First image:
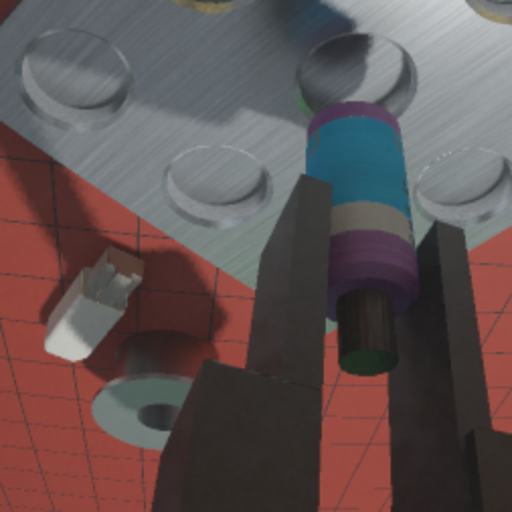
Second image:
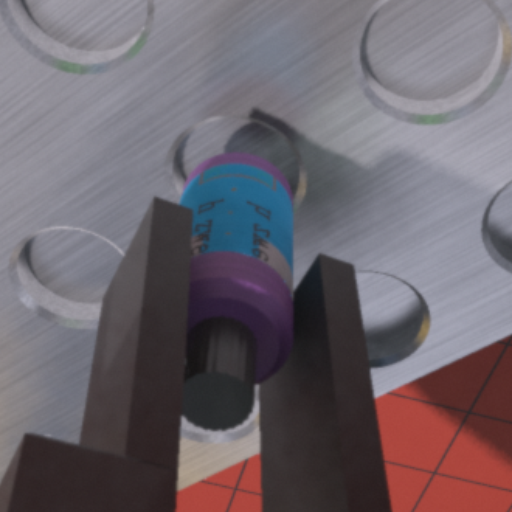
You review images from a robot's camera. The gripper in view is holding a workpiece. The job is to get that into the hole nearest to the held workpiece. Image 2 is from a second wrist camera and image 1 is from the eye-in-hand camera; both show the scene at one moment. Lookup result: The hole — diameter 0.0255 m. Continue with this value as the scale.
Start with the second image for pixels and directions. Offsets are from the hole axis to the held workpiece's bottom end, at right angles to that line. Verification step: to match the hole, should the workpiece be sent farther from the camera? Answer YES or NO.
YES
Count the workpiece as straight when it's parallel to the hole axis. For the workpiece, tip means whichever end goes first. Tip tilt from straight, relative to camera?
6° away from the camera.
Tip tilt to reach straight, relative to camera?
6° toward the camera.
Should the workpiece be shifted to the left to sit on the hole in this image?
Yes
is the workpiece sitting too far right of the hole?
yes
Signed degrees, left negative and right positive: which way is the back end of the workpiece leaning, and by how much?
+2°
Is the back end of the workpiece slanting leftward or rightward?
It slants rightward.
